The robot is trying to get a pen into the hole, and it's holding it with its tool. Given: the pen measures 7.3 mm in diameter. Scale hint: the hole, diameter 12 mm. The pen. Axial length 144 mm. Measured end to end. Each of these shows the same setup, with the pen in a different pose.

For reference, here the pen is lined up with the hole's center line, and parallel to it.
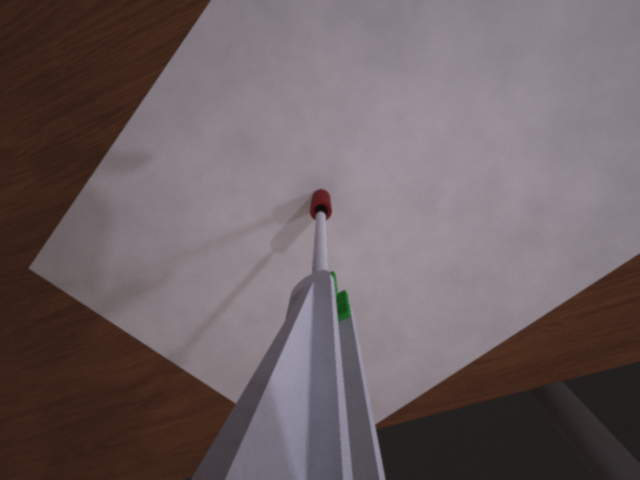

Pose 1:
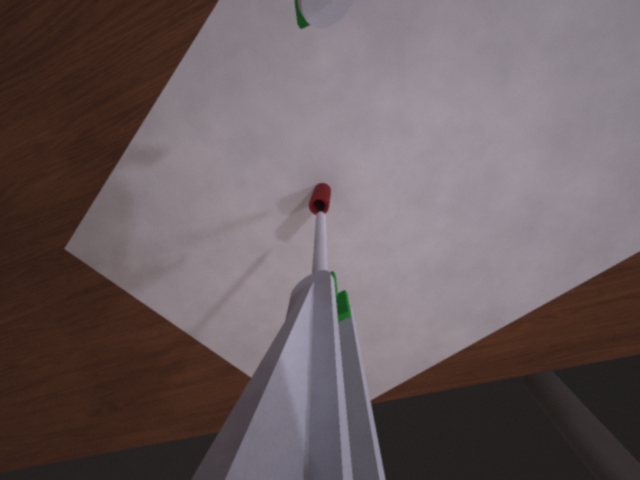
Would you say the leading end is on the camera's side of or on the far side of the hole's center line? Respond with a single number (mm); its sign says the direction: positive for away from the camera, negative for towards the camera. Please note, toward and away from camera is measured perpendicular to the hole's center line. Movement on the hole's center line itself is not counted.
-2

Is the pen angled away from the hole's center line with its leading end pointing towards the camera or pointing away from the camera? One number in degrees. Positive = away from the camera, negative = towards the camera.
+5

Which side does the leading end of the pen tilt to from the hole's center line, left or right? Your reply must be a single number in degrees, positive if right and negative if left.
-3
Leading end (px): (320, 211)
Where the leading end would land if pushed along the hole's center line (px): (322, 204)

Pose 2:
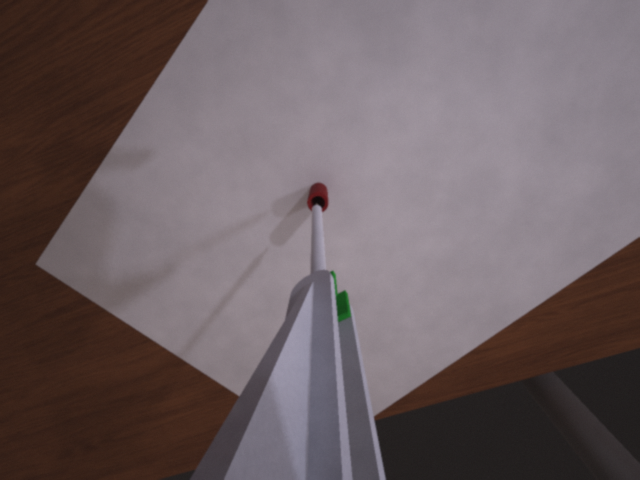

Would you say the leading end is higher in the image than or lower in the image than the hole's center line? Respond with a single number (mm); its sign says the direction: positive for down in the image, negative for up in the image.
-1

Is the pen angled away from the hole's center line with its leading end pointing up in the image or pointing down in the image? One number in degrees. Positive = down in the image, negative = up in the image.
-3

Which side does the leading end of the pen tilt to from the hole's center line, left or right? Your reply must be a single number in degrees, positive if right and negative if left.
-1
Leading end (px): (316, 204)
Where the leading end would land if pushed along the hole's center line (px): (316, 201)

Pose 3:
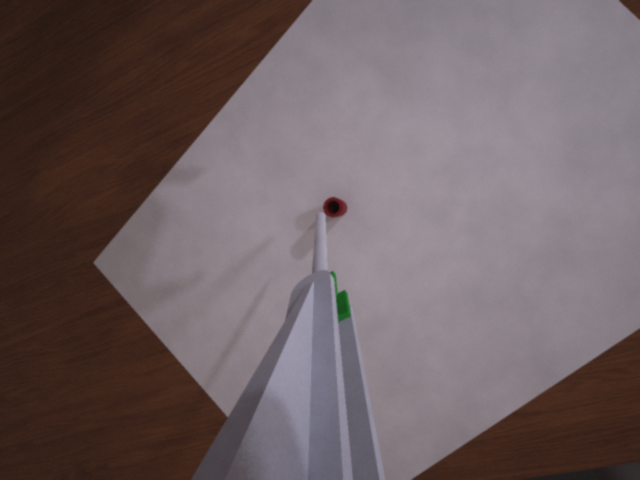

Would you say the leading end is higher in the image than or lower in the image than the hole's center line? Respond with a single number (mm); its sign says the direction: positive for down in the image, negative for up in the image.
+4

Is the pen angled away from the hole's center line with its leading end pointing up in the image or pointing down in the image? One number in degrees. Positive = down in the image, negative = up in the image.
-16

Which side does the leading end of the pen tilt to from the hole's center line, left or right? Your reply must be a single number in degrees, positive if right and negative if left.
-9
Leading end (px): (320, 211)
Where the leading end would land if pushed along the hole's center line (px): (325, 211)

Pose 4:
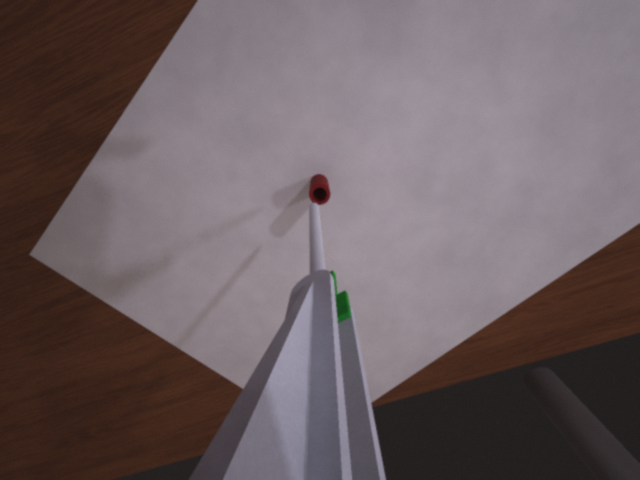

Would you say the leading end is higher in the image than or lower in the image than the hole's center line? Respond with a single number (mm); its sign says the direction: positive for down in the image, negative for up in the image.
+3

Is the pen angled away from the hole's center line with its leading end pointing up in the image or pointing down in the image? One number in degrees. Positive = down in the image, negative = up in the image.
-2

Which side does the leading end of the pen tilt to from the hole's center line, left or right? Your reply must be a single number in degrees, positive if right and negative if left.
-1
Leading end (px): (313, 201)
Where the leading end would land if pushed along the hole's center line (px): (313, 197)

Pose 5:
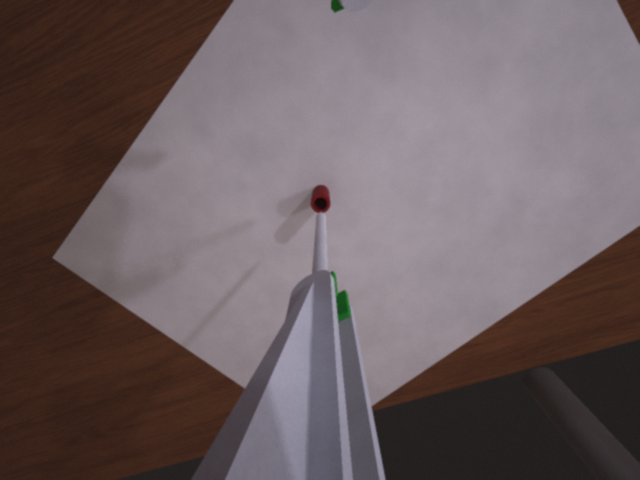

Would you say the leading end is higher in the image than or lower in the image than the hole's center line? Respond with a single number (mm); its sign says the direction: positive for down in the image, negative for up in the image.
0

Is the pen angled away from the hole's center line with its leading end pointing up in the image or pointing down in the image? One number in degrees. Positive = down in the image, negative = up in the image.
0

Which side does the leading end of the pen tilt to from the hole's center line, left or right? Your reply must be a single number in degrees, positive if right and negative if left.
0
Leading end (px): (321, 211)
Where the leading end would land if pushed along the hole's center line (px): (321, 203)

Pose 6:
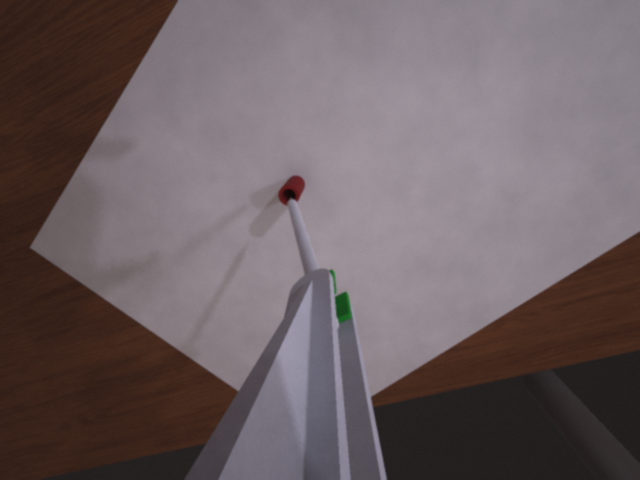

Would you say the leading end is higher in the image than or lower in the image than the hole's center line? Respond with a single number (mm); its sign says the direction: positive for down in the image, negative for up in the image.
-2

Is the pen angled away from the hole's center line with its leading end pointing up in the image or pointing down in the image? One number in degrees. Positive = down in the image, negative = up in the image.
-3

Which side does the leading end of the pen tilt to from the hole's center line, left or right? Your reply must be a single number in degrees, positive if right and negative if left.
-14
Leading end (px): (290, 198)
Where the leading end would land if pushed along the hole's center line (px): (293, 193)

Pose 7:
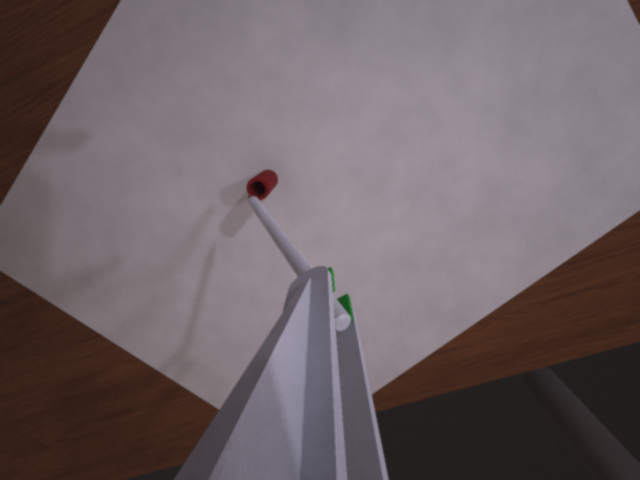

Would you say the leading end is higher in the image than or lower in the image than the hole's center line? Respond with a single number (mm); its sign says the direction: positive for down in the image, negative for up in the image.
+2

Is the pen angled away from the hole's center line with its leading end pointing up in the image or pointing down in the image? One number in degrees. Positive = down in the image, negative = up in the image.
-7

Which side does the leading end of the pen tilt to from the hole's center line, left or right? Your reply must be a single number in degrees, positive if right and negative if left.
-25
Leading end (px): (248, 194)
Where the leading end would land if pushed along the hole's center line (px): (251, 192)
